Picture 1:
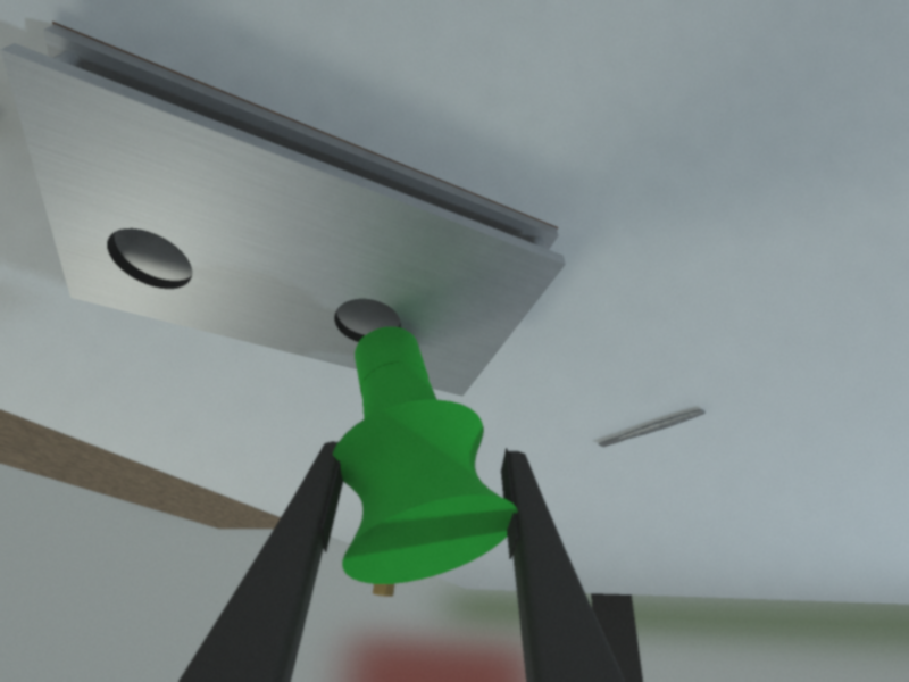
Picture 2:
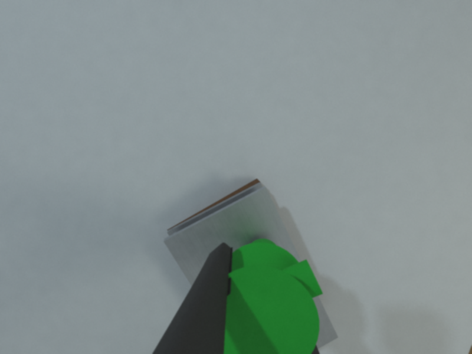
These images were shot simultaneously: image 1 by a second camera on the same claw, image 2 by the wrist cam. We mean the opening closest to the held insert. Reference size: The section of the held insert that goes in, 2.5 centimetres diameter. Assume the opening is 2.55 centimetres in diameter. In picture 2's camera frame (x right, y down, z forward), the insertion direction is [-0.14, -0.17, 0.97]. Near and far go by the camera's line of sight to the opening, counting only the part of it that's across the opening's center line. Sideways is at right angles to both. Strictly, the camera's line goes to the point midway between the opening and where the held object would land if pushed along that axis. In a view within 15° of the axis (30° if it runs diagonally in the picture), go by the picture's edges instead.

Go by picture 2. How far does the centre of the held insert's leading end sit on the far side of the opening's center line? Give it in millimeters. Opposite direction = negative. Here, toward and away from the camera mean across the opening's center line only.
-10.0
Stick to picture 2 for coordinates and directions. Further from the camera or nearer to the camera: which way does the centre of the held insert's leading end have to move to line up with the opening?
further
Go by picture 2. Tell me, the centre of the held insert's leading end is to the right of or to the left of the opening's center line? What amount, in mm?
right, 5.1 mm
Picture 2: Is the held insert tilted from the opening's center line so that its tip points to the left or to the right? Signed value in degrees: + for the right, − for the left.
+11
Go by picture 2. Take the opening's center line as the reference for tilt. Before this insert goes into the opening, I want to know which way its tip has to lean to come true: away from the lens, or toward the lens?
Toward the lens
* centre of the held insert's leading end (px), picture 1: (386, 349)
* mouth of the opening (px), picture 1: (367, 322)
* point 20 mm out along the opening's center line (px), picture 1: (360, 363)
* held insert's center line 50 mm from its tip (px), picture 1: (413, 457)
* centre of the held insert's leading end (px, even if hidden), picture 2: (263, 254)
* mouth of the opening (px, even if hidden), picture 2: (260, 263)
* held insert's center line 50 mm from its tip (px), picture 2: (261, 288)
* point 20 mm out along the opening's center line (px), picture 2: (266, 278)
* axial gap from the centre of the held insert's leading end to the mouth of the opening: 5.9 mm
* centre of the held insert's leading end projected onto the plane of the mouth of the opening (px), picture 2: (261, 250)
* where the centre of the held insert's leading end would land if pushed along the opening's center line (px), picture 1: (388, 338)
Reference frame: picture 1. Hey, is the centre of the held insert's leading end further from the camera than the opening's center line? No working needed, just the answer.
yes
